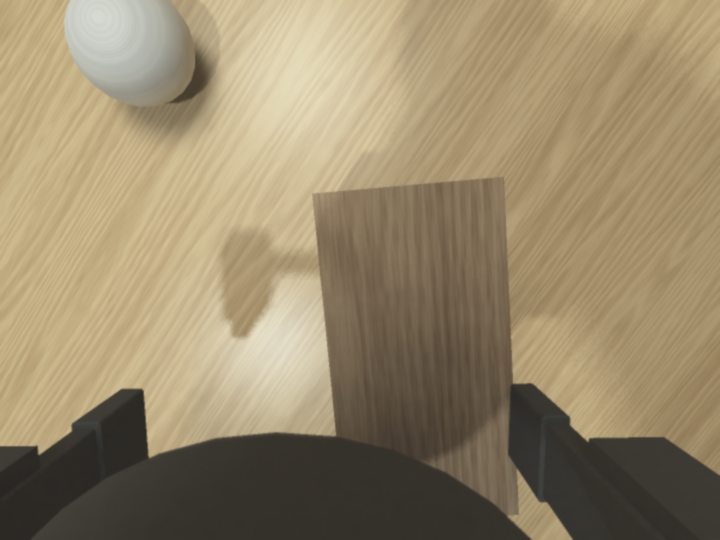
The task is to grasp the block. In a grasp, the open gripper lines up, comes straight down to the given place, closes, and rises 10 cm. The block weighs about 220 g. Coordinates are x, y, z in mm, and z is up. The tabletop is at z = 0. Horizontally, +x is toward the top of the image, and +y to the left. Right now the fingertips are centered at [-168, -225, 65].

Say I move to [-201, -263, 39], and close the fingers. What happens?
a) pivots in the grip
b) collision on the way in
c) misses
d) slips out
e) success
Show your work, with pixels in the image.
Open fingertips: [289, 474] and [578, 470]
Their height above the table: 39 mm
Way in: clear.
The fingers overlap it by 26 mm from their tips.
Width at the pads: 55 mm
Once gripped, the pads press on it head-on.
Weight: about 220 g
Center of mass: [406, 332], 50 mm horizontally from the middle of where it's gripped
The pads can hold that.
Answer: e

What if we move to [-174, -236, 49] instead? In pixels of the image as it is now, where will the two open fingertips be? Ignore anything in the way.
[205, 420] and [522, 415]

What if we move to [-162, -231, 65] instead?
[166, 406] and [529, 401]

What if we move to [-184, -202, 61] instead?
[82, 469] and [430, 464]

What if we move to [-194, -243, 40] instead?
[235, 457] and [528, 452]

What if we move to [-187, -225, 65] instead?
[151, 486] and [505, 480]

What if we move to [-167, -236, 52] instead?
[201, 403] and [527, 399]

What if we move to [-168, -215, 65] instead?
[113, 425] and [475, 420]
